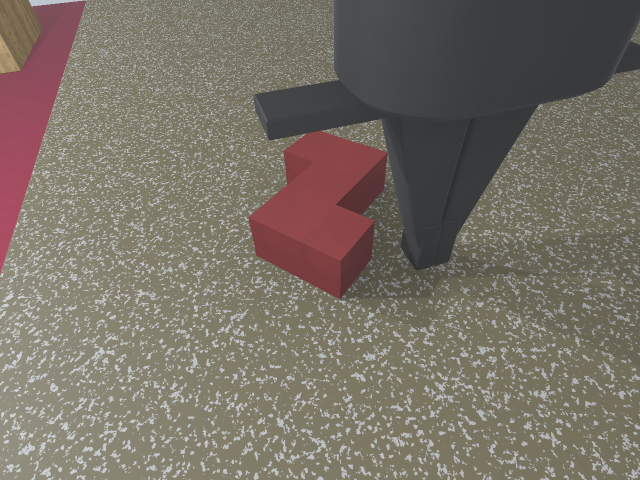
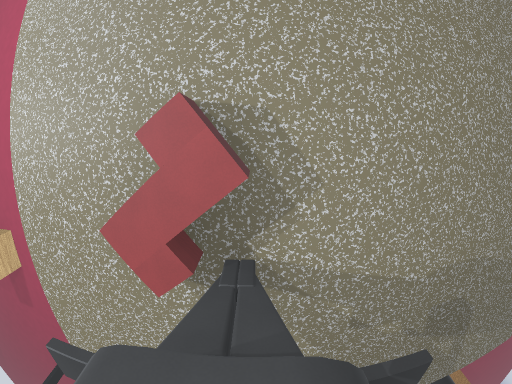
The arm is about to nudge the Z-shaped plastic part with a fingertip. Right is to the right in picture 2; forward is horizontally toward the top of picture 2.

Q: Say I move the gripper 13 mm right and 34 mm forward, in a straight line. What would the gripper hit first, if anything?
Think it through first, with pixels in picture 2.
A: Path of the gripper's tip: (240, 271) to (264, 216)
Height above the table: 5 mm to 5 mm
Nothing is in the way.
Answer: Nothing

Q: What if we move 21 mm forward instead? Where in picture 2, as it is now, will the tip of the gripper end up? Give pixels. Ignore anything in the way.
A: (239, 239)

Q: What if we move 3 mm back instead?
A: (240, 276)
